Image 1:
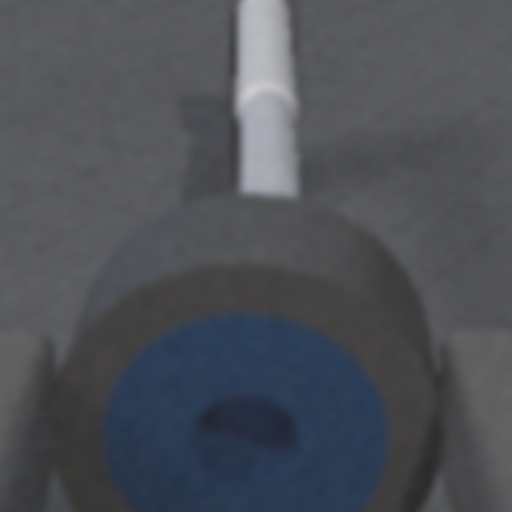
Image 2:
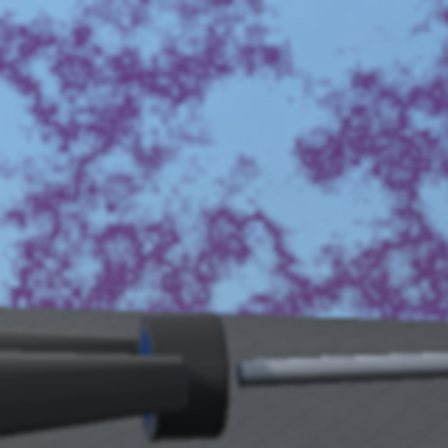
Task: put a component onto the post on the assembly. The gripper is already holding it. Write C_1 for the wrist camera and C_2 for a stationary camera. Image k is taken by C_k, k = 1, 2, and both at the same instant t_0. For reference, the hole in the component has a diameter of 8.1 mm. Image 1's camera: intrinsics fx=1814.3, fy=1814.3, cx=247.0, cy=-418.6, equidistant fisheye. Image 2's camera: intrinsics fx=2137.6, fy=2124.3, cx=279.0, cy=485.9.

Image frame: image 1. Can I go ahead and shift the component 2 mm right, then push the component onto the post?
No. Swing the component's tail end 2 degrees right, pivoting on its leading end. Then make that move, and slide it straight on.

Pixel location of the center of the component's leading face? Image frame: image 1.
(253, 352)

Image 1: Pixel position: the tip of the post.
(274, 328)

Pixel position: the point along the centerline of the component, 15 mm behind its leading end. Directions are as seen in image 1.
(246, 430)

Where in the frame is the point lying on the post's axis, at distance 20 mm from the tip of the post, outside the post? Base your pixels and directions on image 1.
(278, 430)

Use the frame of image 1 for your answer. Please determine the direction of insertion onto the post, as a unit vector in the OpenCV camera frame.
[0.00, 0.00, 1.00]

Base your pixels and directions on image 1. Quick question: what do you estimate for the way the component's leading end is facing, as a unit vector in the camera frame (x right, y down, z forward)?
[0.04, 0.00, 1.00]

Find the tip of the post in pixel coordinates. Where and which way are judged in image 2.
(239, 374)

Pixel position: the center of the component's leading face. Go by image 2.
(218, 375)

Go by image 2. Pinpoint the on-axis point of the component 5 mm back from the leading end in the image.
(197, 376)

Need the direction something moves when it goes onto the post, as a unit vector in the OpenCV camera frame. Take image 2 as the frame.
[0.97, -0.05, 0.24]

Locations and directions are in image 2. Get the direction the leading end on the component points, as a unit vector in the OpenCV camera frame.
[0.98, -0.05, 0.20]

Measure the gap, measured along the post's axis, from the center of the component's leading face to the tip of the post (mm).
5 mm

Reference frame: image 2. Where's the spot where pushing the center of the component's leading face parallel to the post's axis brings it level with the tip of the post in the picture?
(237, 374)

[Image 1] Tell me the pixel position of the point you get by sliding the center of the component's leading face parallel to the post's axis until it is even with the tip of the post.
(253, 331)
